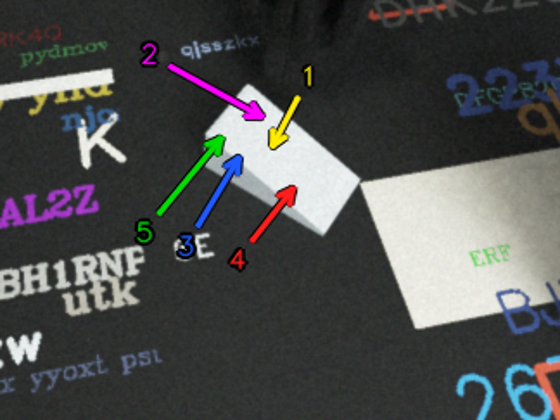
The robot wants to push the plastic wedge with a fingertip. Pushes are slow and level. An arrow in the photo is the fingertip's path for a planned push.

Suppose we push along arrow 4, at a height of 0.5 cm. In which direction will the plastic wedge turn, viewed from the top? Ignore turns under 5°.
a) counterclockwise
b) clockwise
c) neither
a
